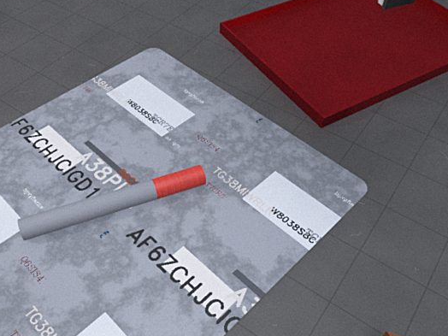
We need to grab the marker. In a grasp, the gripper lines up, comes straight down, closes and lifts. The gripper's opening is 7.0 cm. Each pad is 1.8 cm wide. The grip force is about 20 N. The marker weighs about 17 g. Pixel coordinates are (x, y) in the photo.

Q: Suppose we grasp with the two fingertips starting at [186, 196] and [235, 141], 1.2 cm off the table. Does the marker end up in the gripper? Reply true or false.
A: false
